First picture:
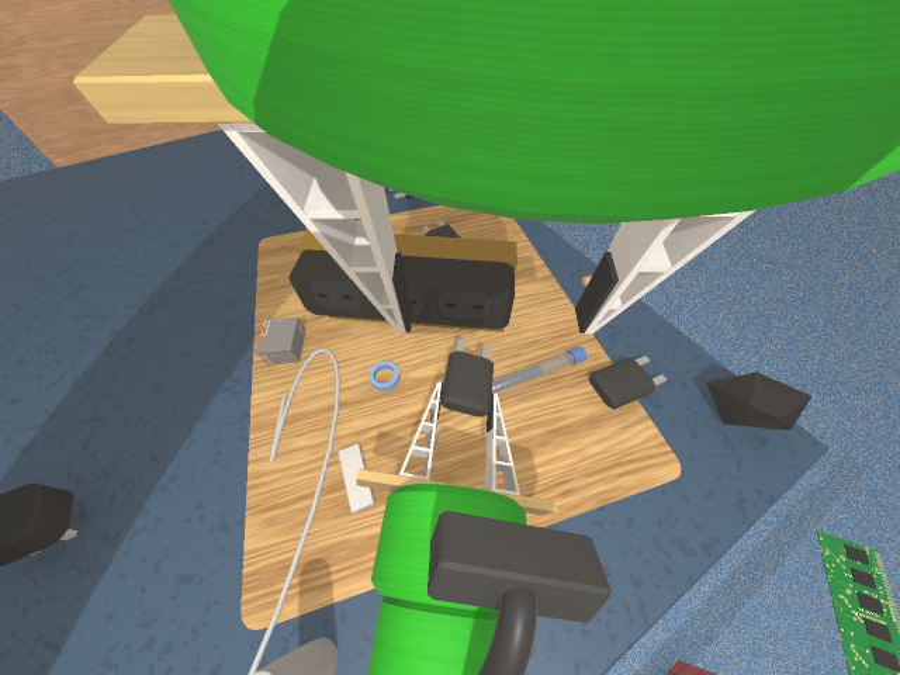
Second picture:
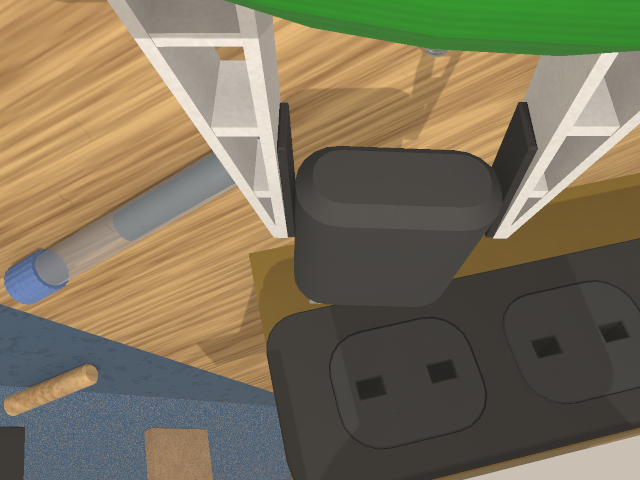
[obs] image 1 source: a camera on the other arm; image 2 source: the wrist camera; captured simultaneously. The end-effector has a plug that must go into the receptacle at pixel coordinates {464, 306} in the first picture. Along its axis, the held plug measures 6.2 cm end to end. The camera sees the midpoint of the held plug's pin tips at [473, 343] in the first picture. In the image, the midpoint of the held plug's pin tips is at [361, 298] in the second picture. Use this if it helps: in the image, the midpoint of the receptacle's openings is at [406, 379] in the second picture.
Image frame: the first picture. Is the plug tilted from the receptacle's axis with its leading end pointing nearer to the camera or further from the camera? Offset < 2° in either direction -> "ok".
Further
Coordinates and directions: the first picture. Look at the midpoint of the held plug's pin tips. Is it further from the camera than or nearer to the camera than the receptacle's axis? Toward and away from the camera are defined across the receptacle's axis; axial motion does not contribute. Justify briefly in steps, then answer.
The first picture: leading end at [473, 343], receptacle at [464, 306]
The second picture: leading end at [361, 298], receptacle at [406, 379]
Let g be the gap along the axis, d the offset away from the first picture's camera, and s the offset to the right in the first picture
s ≈ 10.8 mm
In the first picture it looks 29.9 mm out along the axis: 0.76 g + 0.65 d - 0.02 s = 29.9
In the second picture it looks -19.5 mm across the axis (right is positive): -0.62 d - 0.78 s = -19.5
Solving: g = 24.3 mm, d = 17.9 mm
=> Further
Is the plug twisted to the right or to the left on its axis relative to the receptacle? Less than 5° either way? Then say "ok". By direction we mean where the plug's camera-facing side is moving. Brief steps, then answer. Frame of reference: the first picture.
Across its leading end, its midline runs from [457, 339] to [489, 348]
Matched to the receptacle, that would run from [456, 341] to [490, 345]
So it's rolled about 14° to the right
=> Right
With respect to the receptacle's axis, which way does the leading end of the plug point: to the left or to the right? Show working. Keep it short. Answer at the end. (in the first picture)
Leading end at [473, 343]
50 mm back along its center line: [466, 395]
If it were straight, that would be at [469, 398]
The difference has a component of 3.0 px to the left
At about 1.35 px/mm, that's 3.0 / 1.35 = 2.2 mm
Its back end leans asin(2.2 / 50) = 3° that way, so its leading end points to the right
=> Right
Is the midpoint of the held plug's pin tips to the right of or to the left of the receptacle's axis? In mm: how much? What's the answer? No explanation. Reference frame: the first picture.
Right, 10.8 mm
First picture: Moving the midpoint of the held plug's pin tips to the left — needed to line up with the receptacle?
Yes
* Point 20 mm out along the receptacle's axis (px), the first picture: [462, 325]
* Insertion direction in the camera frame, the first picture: [0.11, -0.81, 0.58]
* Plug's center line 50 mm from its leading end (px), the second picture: [391, 211]
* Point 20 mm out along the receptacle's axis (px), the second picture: [415, 358]
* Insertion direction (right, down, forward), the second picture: [0.02, 0.49, 0.87]
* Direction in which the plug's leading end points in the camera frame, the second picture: [-0.04, 0.42, 0.91]
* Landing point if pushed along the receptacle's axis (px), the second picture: [357, 330]
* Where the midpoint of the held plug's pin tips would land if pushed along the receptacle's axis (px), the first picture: [475, 321]
